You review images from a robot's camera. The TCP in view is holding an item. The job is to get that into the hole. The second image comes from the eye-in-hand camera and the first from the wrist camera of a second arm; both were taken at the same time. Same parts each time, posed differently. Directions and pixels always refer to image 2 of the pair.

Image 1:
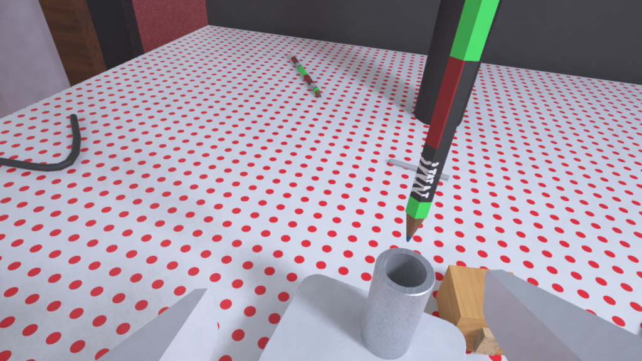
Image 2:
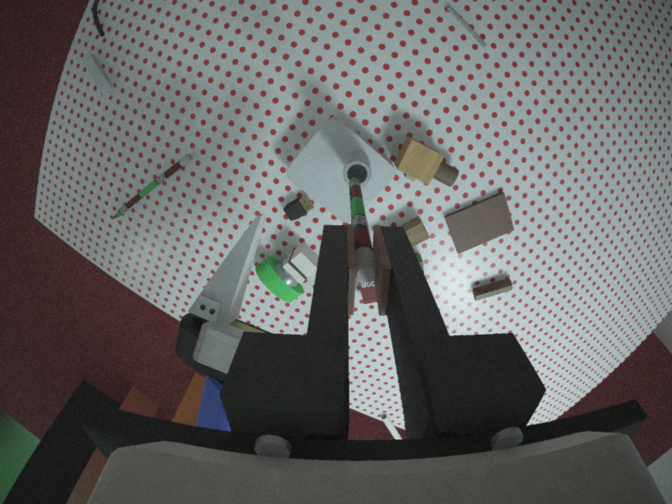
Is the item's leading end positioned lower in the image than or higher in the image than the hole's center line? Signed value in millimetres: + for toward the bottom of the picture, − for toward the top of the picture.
-0.3
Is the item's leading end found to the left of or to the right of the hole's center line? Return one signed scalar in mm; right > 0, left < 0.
-2.4
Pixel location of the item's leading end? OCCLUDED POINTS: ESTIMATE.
(353, 178)
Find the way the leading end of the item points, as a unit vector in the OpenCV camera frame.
[0.02, -0.42, 0.91]
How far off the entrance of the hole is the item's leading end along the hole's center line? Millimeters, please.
15.2 mm

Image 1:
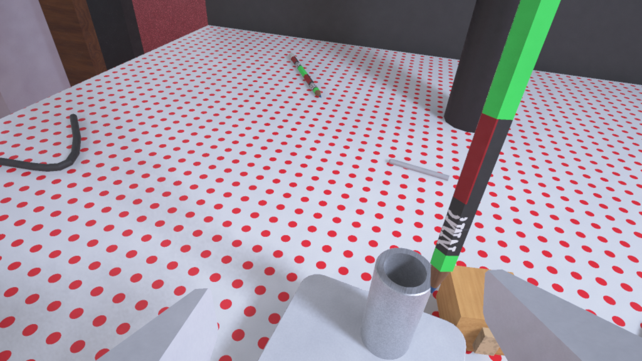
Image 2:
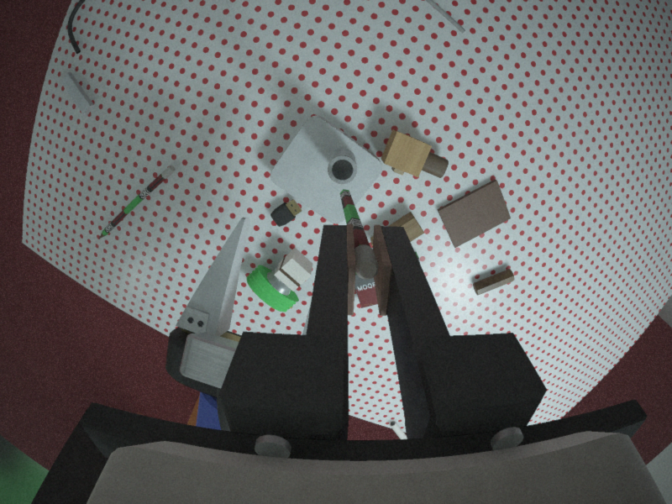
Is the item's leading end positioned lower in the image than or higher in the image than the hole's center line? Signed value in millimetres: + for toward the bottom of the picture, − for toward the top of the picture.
+14.5
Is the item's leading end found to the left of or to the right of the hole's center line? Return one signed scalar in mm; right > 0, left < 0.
+1.4
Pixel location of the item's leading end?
(344, 190)
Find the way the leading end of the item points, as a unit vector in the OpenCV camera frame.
[-0.03, -0.35, 0.94]
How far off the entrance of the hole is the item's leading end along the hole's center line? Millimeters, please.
5.8 mm

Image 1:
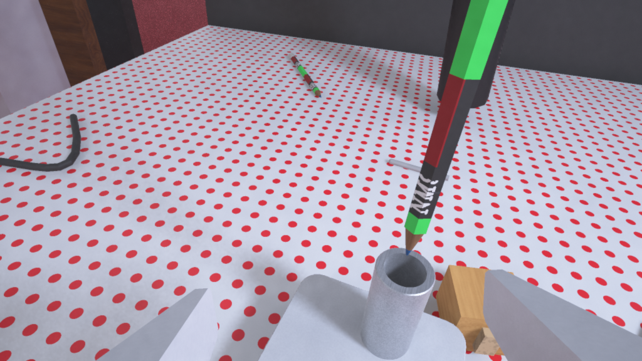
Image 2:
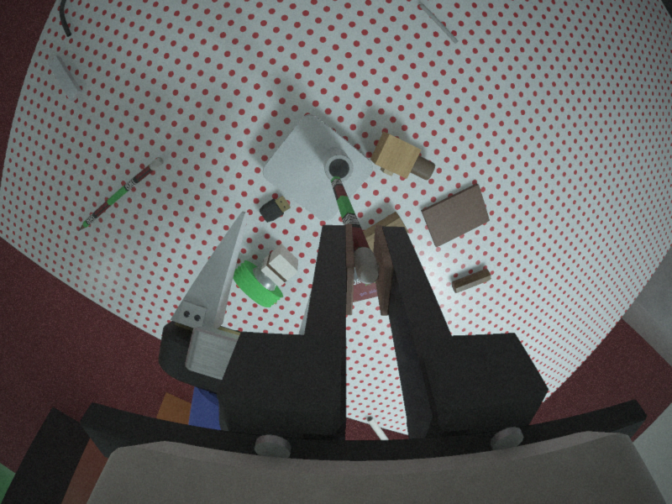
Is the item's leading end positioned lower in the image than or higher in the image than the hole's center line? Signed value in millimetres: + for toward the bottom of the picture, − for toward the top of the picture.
+3.7
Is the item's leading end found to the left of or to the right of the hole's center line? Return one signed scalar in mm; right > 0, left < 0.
-4.4
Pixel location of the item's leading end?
(334, 177)
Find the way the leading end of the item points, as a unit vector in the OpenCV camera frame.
[-0.08, -0.43, 0.90]
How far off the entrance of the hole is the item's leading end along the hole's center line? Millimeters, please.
13.4 mm

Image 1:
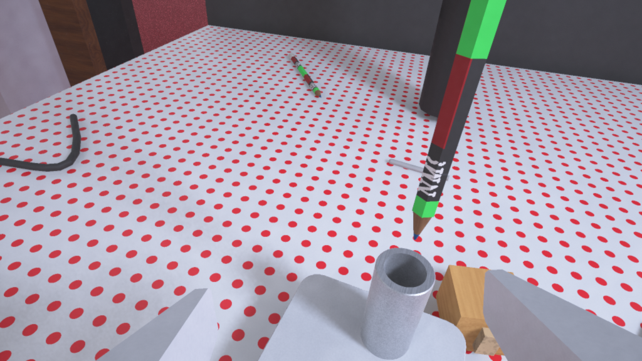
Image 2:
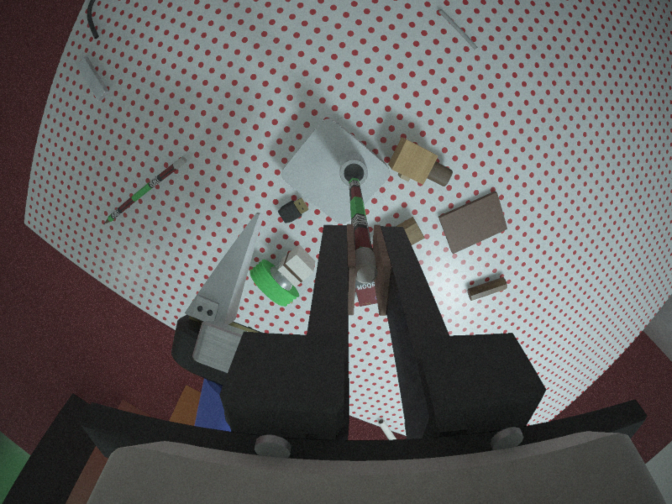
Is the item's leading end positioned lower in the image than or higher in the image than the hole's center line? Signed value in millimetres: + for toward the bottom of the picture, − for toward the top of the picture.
+0.7
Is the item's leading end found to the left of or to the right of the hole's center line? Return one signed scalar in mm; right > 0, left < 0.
-0.5
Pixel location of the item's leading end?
(353, 178)
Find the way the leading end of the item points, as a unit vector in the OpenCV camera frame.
[0.02, -0.42, 0.91]
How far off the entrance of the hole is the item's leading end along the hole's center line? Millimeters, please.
16.8 mm

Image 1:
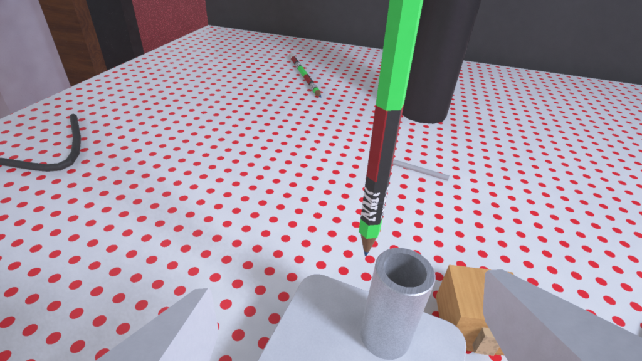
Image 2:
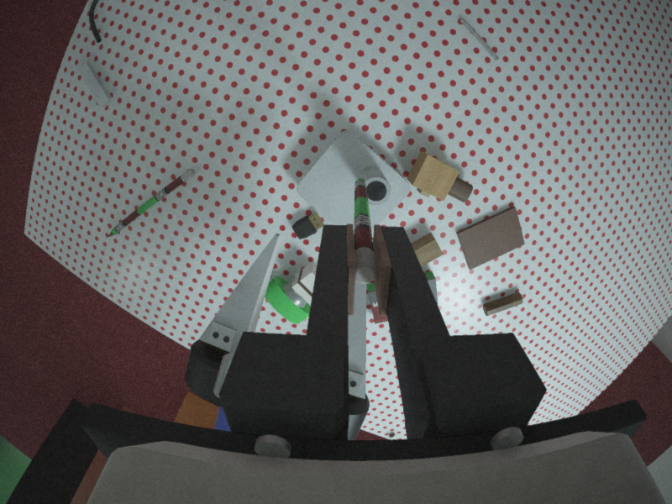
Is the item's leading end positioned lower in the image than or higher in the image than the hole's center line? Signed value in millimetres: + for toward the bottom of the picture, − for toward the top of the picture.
-9.1
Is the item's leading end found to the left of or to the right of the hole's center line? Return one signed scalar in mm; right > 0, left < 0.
-11.9
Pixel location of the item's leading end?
(360, 178)
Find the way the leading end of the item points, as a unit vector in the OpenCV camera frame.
[0.06, -0.42, 0.91]
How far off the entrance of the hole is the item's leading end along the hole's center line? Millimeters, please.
0.9 mm

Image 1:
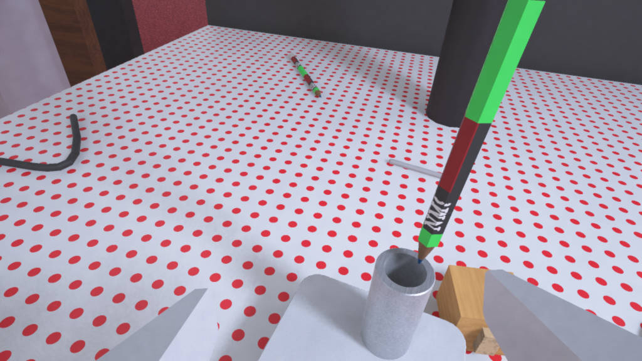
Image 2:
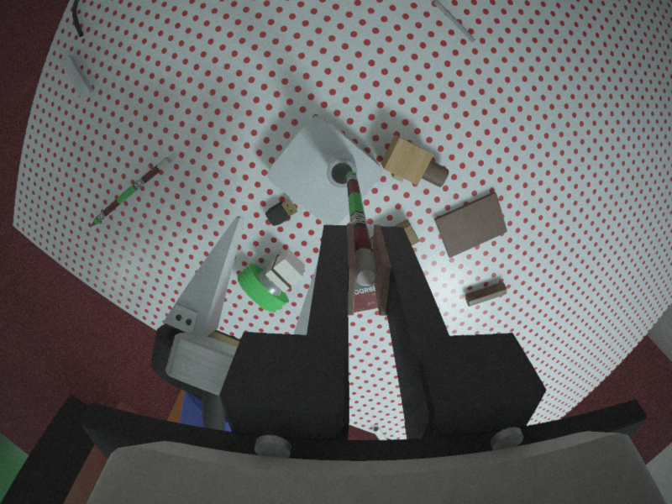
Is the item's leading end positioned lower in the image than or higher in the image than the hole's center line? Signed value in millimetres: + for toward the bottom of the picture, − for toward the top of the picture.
-1.3
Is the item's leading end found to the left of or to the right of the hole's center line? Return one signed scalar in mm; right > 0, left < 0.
+6.4
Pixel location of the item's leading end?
(351, 171)
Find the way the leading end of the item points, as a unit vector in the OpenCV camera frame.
[0.01, -0.46, 0.89]
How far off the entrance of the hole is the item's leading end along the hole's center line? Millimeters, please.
0.2 mm
